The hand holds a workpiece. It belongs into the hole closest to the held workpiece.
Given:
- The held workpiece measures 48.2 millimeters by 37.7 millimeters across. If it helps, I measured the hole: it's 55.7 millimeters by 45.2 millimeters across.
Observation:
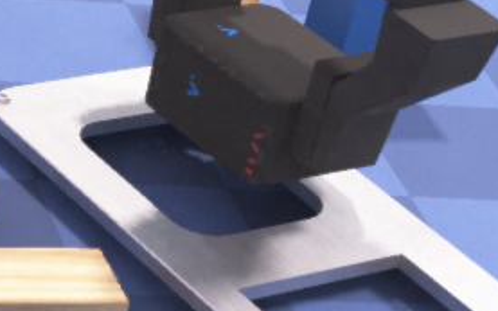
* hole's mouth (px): (200, 169)
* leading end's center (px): (250, 130)
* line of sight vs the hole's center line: 62 deg
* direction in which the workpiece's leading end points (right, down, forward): [-0.16, 0.79, 0.59]
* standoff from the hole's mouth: 8.9 mm
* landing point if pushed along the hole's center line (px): (242, 162)
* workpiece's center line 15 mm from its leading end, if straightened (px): (265, 76)
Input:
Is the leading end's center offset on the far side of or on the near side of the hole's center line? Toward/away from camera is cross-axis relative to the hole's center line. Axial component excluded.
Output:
far side
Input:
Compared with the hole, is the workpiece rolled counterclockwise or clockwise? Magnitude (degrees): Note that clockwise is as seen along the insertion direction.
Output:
0 deg
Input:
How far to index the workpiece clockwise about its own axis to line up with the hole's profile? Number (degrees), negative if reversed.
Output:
0
